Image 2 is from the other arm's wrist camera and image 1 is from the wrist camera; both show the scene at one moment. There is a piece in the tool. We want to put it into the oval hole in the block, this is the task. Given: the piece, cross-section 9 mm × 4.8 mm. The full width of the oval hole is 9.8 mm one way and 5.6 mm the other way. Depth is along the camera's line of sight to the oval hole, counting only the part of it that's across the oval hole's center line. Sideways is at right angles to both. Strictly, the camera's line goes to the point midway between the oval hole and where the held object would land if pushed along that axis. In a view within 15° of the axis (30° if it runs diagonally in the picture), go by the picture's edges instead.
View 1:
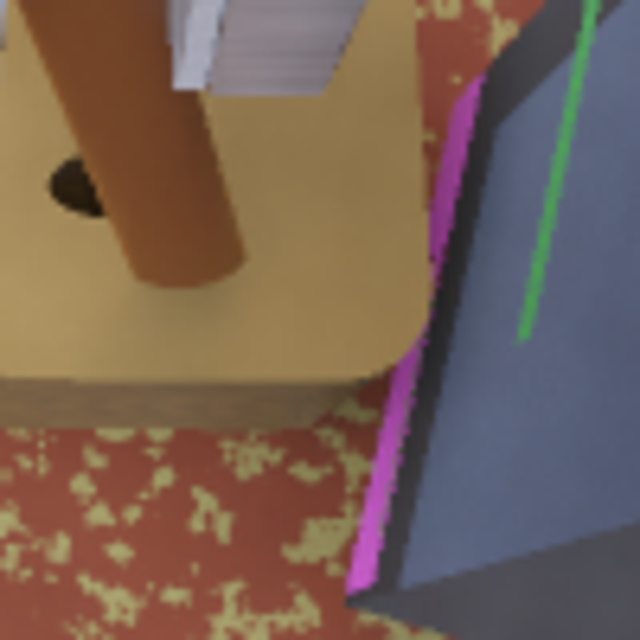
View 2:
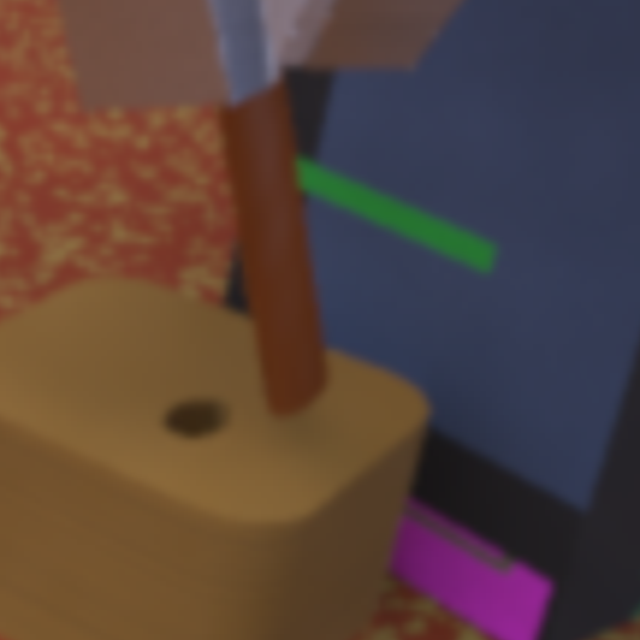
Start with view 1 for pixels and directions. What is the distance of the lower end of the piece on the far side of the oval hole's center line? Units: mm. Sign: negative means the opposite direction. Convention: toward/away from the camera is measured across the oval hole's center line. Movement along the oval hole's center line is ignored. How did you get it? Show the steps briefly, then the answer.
View 1: leading end at (186, 259), oval hole at (110, 185)
View 2: leading end at (298, 390), oval hole at (198, 417)
Let g be the gap along the axis, d the offset away from view 1's camera, and s the offset to the right in view 1
s ≈ 7.9 mm
In view 1 it looks -3.2 mm out along the axis: 0.3 g + 0.95 d - 0.08 s = -3.2
In view 2 it looks 4.8 mm out along the axis: 0.88 g + 0.36 d + 0.3 s = 4.8
Solving: g = 4.4 mm, d = -4.1 mm
Answer: -4.1
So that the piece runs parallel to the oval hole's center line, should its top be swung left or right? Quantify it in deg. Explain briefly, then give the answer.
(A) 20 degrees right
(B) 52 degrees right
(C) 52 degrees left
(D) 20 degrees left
Leading end at (186, 259)
30 mm back along its center line: (115, 59)
If it were straight, that would be at (260, 141)
The difference has a component of 166.3 px left
At about 16.15 px/mm, that's 166.3 / 16.15 = 10.3 mm
Its top leans asin(10.3 / 30) = 20° that way, so its leading end points right
Answer: A
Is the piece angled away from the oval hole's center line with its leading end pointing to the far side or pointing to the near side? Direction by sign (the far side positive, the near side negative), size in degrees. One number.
-3
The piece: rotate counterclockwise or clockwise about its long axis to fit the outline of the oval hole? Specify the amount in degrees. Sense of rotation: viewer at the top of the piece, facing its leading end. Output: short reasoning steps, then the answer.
Across its leading end, its midline runs from (129, 264) to (245, 254)
Matched to the oval hole, that would run from (129, 264) to (245, 254)
So it's rolled about 0°
Answer: 0 degrees
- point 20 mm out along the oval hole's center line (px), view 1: (141, 104)
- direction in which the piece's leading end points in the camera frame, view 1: [0.29, 0.42, 0.86]
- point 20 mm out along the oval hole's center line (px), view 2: (235, 237)
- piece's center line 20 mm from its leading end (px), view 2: (270, 219)
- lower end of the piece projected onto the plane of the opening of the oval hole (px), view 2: (289, 428)
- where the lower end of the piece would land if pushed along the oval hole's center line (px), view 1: (178, 273)
